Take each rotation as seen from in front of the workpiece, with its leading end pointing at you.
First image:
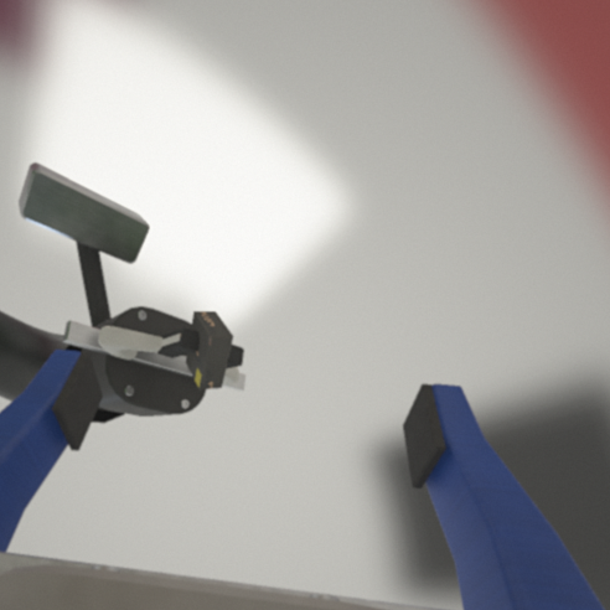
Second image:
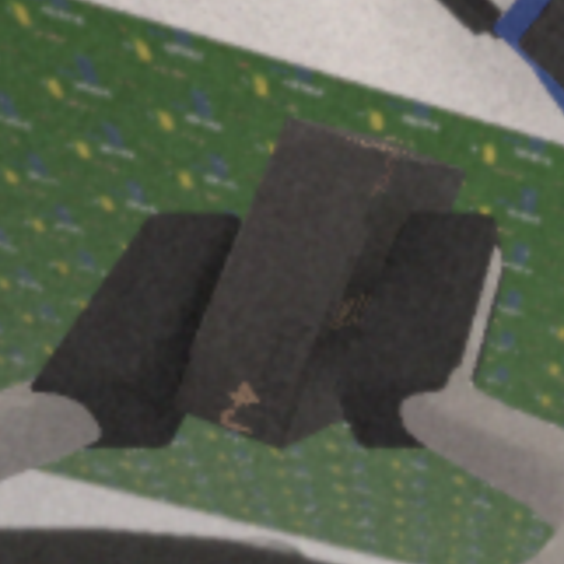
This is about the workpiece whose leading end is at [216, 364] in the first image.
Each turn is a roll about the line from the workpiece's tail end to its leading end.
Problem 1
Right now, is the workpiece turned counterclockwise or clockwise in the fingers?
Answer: counterclockwise

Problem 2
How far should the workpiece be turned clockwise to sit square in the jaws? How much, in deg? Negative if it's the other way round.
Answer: 20.5
